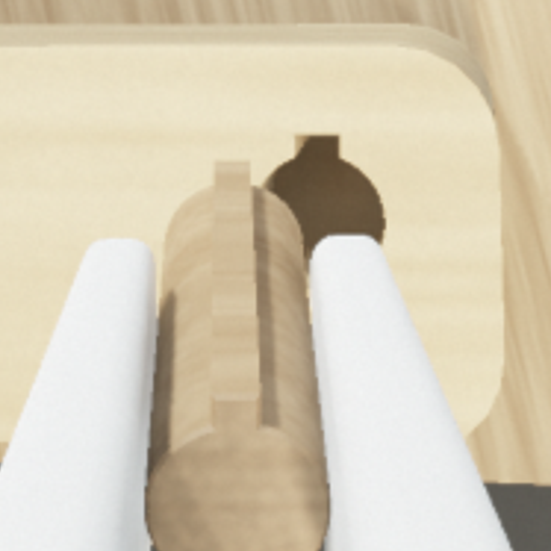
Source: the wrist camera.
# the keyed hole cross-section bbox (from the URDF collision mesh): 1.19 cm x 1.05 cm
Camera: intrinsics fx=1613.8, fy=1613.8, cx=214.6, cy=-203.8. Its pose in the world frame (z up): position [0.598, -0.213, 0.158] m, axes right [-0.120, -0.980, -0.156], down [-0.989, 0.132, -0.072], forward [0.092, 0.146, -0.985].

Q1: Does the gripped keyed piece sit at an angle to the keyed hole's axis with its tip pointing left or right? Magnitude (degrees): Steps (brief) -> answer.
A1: Tip at (233, 246)
20 mm back along its center line: (235, 411)
If it were straight, that would be at (179, 320)
The difference has a component of 53.7 px right
At about 18.21 px/mm, that's 53.7 / 18.21 = 2.9 mm
Its back end leans asin(2.9 / 20) = 8° that way, so its tip points left
So: left, 8 deg

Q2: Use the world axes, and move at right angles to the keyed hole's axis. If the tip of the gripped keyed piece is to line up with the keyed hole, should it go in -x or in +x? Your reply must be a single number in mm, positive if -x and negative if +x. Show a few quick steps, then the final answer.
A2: Move right ≈ 3.8 mm, along [-0.12, -0.99, 0.00]
Move down in the image ≈ 1.9 mm, along [-0.99, 0.12, 0.00]
x: 3.8 × -0.12 + 1.9 × -0.99 = -2.3 mm
So: 2.3

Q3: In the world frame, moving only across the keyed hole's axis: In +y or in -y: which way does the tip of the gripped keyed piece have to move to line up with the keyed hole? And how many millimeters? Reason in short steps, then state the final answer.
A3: Move right ≈ 3.8 mm, along [-0.12, -0.99, 0.00]
Move down in the image ≈ 1.9 mm, along [-0.99, 0.12, 0.00]
y: 3.8 × -0.99 + 1.9 × 0.12 = -3.5 mm
So: -y, 3.5 mm

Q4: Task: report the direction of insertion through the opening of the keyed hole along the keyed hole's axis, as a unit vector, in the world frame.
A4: [0.00, 0.00, -1.00]

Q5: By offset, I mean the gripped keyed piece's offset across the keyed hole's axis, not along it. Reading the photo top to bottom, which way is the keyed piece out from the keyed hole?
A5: Toward the top

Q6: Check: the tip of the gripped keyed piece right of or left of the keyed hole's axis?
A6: left

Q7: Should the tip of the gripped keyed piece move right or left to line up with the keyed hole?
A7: right

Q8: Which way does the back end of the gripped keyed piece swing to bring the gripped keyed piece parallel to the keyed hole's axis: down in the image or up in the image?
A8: up

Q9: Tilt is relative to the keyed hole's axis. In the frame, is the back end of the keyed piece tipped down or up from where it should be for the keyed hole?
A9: down

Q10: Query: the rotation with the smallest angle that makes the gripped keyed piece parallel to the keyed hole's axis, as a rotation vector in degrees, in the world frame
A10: [-7, 15, 0]

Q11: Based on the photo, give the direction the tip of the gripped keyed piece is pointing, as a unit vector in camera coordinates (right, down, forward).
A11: [0.00, -0.17, 0.98]

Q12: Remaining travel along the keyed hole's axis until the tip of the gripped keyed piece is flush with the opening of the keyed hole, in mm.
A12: Hard to tell from nearly end-on: about 12 to 26 mm. A look from the side would settle it.

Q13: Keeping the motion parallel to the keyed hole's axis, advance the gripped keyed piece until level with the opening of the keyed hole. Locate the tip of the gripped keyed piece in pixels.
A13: (270, 194)
